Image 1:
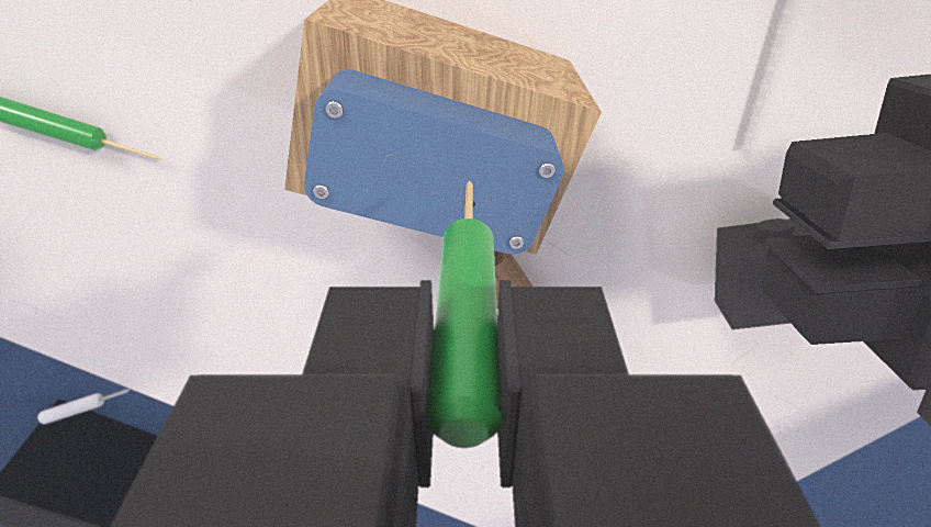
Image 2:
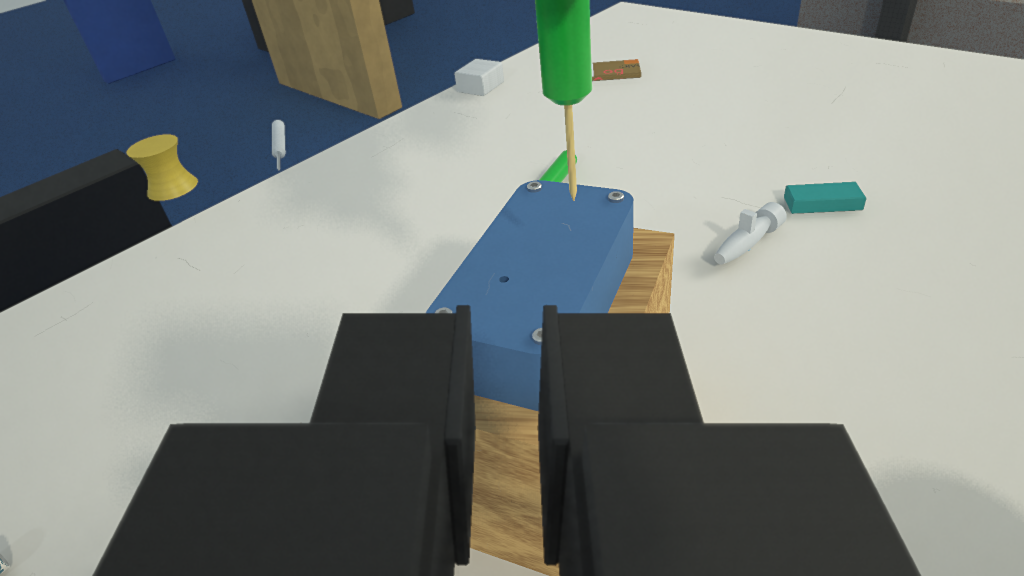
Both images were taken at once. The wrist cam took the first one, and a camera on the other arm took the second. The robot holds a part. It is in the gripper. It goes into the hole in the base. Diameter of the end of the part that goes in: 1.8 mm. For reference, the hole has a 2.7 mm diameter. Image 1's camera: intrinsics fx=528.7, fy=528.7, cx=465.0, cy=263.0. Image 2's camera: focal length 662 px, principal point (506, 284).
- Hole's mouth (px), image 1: (470, 204)
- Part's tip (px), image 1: (469, 180)
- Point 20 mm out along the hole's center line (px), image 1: (471, 238)
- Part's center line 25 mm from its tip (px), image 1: (468, 233)
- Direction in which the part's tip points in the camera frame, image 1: [0.02, -0.58, 0.81]
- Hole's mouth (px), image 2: (503, 279)
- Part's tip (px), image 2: (573, 200)
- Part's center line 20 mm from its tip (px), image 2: (569, 122)
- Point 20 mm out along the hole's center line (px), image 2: (494, 216)
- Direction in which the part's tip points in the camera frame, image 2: [0.11, 0.78, 0.61]
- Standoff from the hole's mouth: 23.2 mm
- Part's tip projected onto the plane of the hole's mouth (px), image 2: (577, 276)
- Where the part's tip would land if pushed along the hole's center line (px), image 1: (469, 144)
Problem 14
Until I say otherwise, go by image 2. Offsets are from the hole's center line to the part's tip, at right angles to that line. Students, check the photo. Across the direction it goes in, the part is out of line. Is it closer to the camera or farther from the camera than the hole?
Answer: Closer
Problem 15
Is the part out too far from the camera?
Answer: No
